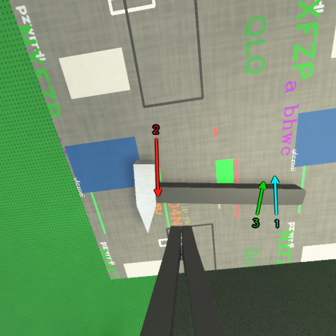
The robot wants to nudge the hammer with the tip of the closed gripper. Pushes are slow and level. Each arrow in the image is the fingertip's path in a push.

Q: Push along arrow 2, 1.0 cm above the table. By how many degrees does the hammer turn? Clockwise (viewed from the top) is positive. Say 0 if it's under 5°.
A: 0

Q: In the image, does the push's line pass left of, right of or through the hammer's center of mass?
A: Through it

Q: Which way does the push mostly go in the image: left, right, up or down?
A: down

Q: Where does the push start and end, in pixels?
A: From (156, 139) to (158, 195)
